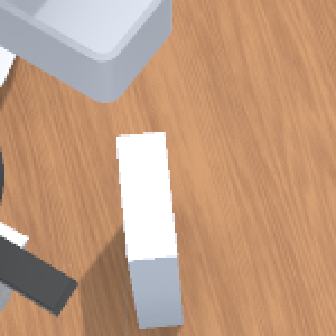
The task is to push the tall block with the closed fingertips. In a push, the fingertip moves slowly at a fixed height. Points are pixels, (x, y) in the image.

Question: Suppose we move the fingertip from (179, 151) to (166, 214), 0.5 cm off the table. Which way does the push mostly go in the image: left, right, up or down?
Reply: down

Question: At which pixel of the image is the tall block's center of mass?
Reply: (151, 234)

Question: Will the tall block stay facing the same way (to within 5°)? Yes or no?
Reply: Yes
